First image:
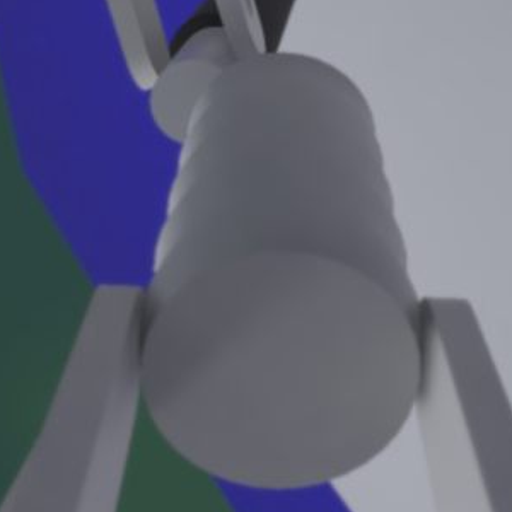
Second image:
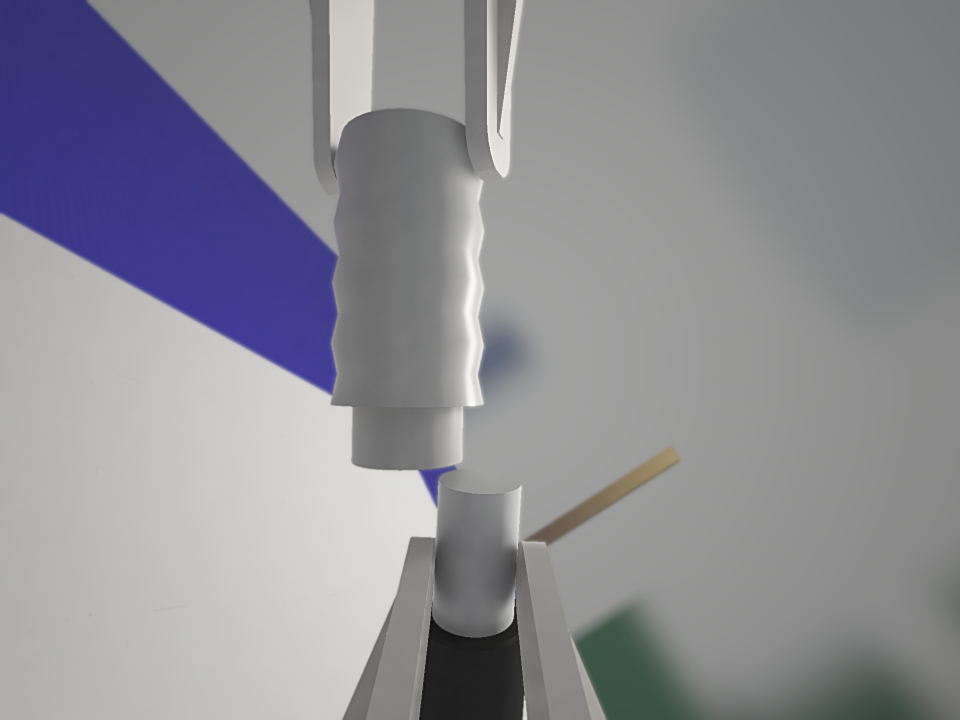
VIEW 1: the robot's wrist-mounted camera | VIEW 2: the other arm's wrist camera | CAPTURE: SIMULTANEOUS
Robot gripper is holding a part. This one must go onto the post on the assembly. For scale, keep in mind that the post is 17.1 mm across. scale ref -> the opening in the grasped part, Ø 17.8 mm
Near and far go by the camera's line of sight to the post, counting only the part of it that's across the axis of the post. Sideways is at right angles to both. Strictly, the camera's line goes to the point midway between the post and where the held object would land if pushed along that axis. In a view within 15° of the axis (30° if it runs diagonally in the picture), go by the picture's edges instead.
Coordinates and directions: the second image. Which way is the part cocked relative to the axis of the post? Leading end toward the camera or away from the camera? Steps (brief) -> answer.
If it were straight, the part would be seen about 75° from end-on
It's seen about 81° from end-on
Its tail end leans 81 - 75 = 6° away from the camera, so its leading end points toward the camera
Final answer: Toward
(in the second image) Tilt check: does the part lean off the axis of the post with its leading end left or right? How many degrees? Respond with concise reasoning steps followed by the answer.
Leading end at (407, 461)
50 mm back along its center line: (410, 235)
If it were straight, that would be at (418, 229)
The difference has a component of 10.0 px left
At about 4.63 px/mm, that's 10.0 / 4.63 = 2.2 mm
Its tail end leans asin(2.2 / 50) = 3° that way, so its leading end points right
Final answer: 3° right
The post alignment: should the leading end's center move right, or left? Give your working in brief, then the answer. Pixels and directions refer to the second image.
Leading end at (407, 461), post at (480, 480)
Gap along the axis ≈ 1.5 mm
Pushed straight on, it lands at (407, 468)
Its miss has a component of 73.2 px left
Scale that way ≈ 4.72 px/mm
Offset = 73.2 / 4.72 = 15.5 mm
Final answer: Right
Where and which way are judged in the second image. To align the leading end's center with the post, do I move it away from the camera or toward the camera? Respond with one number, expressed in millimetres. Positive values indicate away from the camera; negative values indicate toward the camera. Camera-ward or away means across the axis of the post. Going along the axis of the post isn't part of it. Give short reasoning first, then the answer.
The second image: leading end at (407, 461), post at (480, 480)
The first image: leading end at (281, 112), post at (194, 103)
Let g be the gap along the axis, d the offset away from the second image's camera, and s the offset to the right in the second image
s ≈ -15.5 mm
In the second image it looks 3.1 mm out along the axis: 0.96 g + 0.29 d + 0.02 s = 3.1
In the first image it looks 15.1 mm across the axis (right is positive): 0.78 d - 0.63 s = 15.1
Solving: g = 1.5 mm, d = 6.8 mm
Final answer: -6.8
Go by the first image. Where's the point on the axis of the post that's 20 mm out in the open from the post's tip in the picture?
(172, 139)
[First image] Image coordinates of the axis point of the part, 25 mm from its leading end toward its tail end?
(281, 175)
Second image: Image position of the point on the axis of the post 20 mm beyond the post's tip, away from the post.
(485, 383)
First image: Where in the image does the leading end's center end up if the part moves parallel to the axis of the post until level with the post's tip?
(282, 109)
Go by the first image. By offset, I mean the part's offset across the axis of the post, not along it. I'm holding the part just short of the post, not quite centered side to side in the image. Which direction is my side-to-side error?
Rightward.
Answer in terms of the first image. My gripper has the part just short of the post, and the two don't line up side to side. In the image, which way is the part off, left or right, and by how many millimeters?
Right, 16.1 mm
